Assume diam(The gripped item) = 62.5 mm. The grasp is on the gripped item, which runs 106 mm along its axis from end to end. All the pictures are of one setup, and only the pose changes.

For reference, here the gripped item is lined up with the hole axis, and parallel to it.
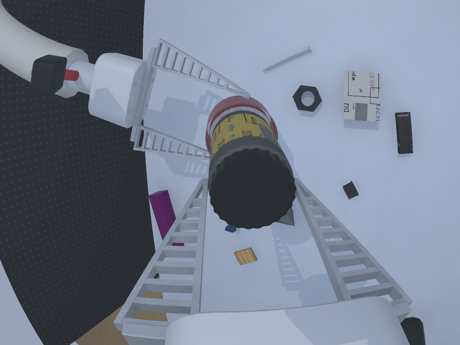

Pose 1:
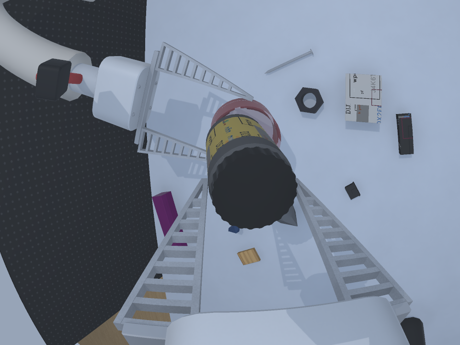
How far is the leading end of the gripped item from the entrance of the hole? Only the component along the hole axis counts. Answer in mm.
Hard to tell at this size: probably 0 to 18 mm. A closer look would help.

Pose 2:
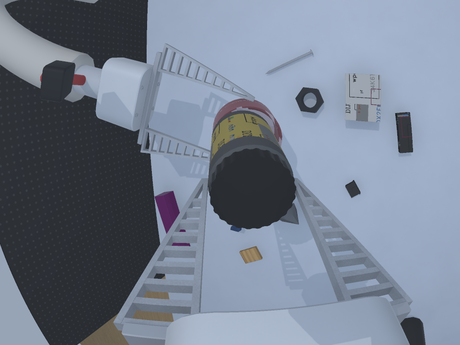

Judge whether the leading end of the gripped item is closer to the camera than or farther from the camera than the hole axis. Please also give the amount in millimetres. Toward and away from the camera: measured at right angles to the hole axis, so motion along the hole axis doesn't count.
6 mm closer

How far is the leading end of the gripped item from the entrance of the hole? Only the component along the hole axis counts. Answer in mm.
Hard to tell at this size: probably 0 to 23 mm. A closer look would help.

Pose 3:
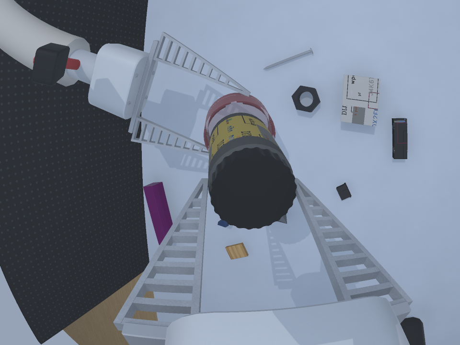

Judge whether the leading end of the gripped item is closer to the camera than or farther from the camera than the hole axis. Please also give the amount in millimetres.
4 mm farther

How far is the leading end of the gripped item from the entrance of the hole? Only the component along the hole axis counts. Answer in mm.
Hard to tell at this size: probably 0 to 20 mm. A closer look would help.

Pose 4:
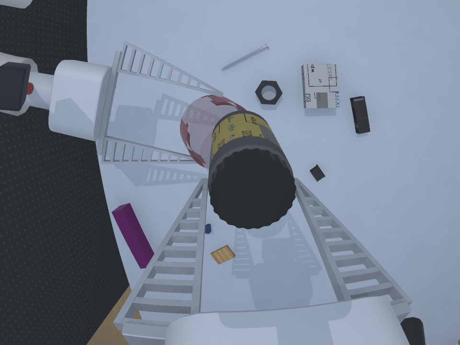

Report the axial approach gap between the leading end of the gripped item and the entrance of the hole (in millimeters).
9

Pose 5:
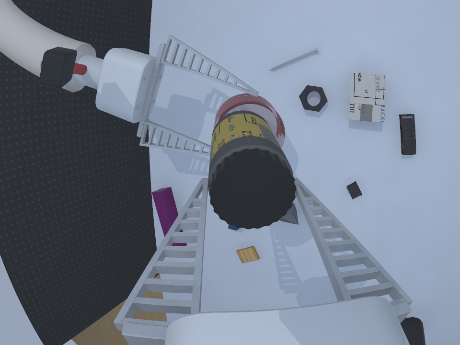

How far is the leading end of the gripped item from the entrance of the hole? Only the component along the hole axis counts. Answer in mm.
Hard to tell at this size: probably 0 to 18 mm. A closer look would help.

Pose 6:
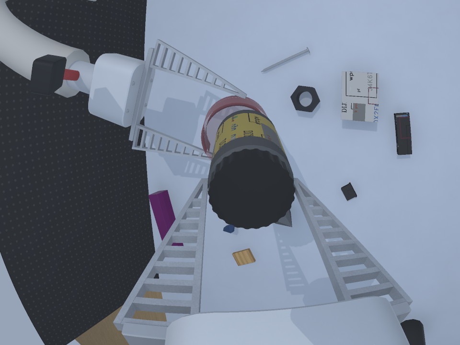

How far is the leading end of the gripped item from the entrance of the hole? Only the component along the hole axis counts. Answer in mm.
Hard to tell at this size: probably 0 to 16 mm. A closer look would help.

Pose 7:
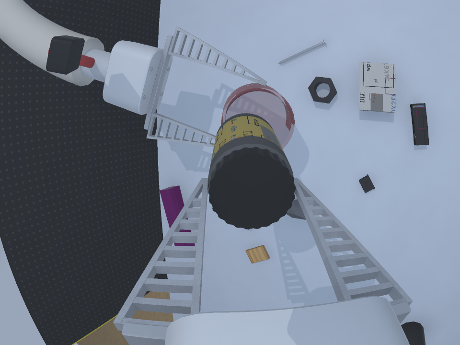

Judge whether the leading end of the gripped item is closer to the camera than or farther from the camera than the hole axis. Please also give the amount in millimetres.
15 mm farther

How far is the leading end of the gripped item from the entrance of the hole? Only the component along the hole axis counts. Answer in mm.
Hard to tell at this size: probably 0 to 15 mm. A closer look would help.
